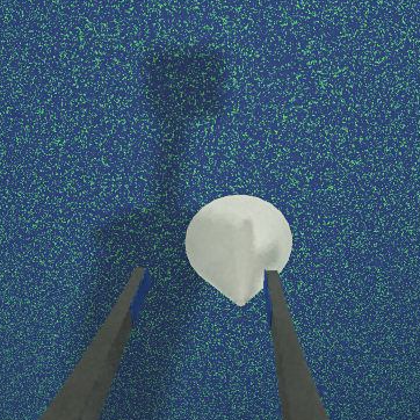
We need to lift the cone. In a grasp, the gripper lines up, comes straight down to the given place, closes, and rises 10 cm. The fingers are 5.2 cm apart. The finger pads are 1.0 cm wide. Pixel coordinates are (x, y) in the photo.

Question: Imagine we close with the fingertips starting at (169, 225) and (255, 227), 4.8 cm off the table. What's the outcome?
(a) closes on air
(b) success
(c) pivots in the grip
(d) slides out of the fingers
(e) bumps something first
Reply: a
